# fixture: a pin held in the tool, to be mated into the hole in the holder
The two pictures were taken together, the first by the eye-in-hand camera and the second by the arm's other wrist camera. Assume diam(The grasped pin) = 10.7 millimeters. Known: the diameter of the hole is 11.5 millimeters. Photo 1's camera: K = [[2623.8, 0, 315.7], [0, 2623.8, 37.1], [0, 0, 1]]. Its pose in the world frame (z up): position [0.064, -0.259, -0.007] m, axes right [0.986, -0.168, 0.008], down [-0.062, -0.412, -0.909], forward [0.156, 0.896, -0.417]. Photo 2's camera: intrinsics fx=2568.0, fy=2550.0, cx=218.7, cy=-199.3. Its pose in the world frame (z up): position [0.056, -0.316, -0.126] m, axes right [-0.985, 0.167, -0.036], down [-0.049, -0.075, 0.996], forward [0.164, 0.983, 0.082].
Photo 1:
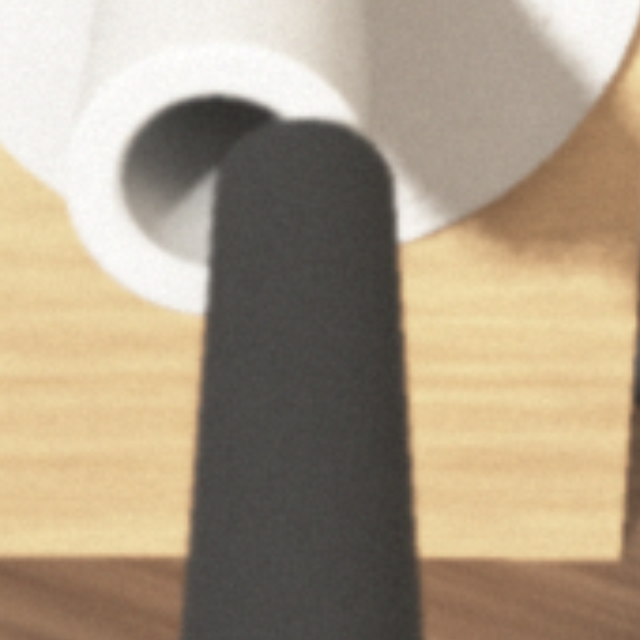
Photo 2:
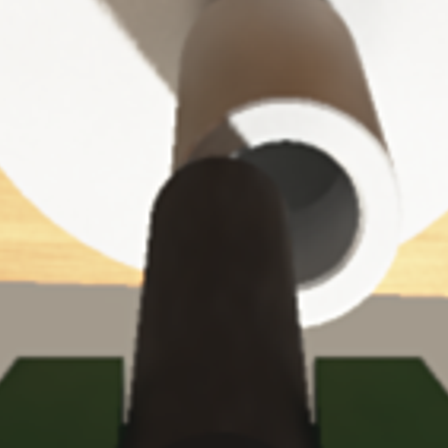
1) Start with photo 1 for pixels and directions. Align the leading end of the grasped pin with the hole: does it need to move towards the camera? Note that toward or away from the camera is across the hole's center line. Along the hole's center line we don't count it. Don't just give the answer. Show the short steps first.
Photo 1: tip at [304, 190], hole at [218, 186]
Photo 2: tip at [219, 221], hole at [285, 214]
Let g be the gap along the axis, d the offset away from photo 1's camera, and s the offset to the right in photo 1
s ≈ 5.0 mm
In photo 1 it looks -0.1 mm out along the axis: 0.47 g + 0.88 d - 0.03 s = -0.1
In photo 2 it looks 0.0 mm out along the axis: 0.24 g - 0.96 d - 0.17 s = 0.0
Solving: g = 1.2 mm, d = -0.6 mm
Final answer: no

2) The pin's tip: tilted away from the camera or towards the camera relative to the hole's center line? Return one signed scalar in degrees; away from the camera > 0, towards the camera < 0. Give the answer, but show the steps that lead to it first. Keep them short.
Tip at [304, 190]
30 mm back along its center line: [302, 486]
If it were straight, that would be at [302, 486]
The difference has a component of 0.0 px towards the camera
At about 17.58 px/mm, that's 0.0 / 17.58 = 0.0 mm
Its tail end leans asin(0.0 / 30) = 0° that way
Final answer: 0
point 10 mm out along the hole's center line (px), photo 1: [212, 271]
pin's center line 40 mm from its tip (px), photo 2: [219, 382]
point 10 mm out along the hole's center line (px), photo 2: [288, 247]
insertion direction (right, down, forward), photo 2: [0.00, -0.08, 1.00]
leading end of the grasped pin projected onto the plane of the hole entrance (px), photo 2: [219, 217]
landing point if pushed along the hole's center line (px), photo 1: [304, 180]

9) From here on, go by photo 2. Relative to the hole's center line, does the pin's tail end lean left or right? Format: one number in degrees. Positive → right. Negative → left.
0
